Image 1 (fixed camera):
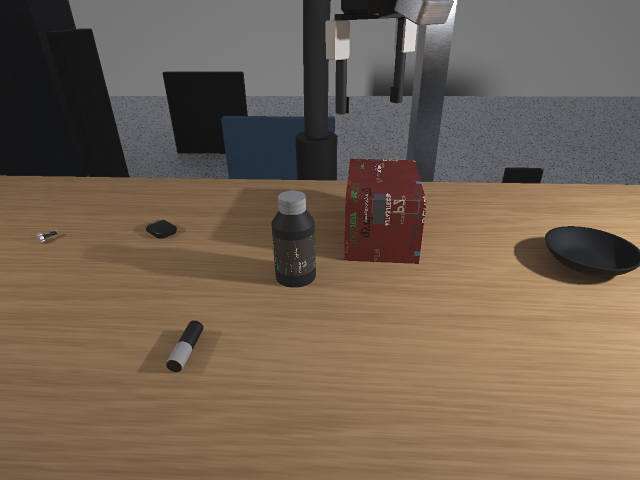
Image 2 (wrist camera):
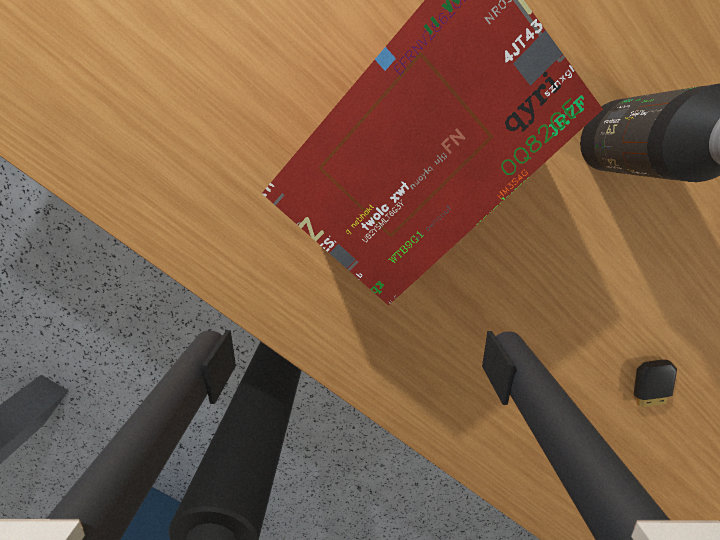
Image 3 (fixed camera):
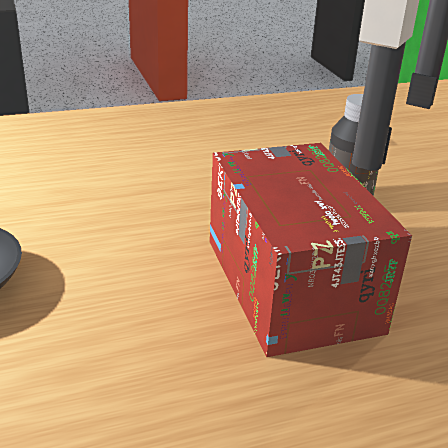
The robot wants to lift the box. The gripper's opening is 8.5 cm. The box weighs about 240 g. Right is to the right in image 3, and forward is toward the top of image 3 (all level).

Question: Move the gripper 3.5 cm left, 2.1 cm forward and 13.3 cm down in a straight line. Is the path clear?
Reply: No
